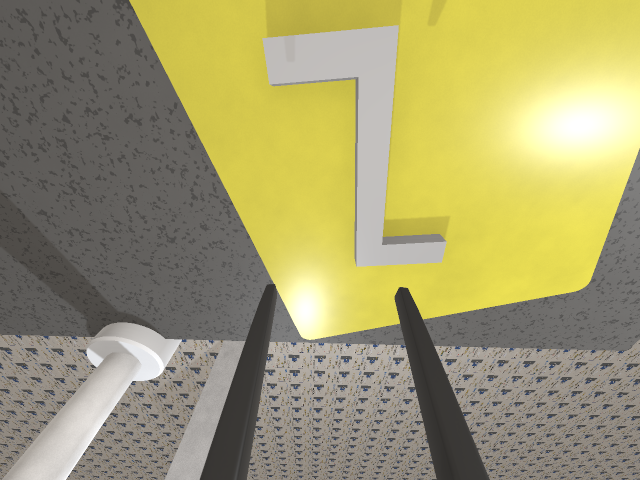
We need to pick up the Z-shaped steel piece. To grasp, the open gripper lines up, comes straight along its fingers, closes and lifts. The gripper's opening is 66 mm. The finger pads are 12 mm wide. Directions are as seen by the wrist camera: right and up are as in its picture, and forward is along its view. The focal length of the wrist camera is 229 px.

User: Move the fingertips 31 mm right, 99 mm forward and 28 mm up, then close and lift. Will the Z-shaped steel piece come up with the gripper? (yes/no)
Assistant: no

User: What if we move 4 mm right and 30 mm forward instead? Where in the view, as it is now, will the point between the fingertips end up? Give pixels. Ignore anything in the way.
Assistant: (339, 280)

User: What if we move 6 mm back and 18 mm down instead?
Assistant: (337, 327)

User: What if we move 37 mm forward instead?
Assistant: (332, 279)

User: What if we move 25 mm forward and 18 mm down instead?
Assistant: (333, 309)

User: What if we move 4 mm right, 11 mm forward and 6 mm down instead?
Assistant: (341, 295)

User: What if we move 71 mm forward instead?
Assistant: (330, 272)

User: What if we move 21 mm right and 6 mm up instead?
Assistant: (374, 279)

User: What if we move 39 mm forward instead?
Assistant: (332, 278)
